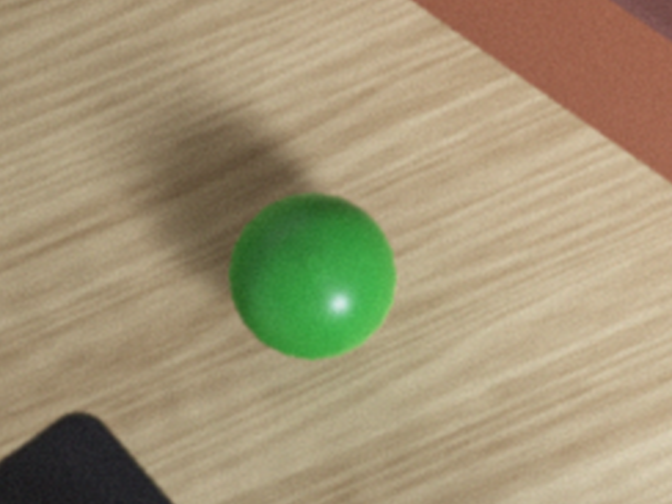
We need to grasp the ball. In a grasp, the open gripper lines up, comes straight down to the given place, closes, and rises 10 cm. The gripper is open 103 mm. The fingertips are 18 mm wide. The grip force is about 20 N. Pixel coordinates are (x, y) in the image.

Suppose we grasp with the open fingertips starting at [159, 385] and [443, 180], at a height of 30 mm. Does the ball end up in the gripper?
Yes.
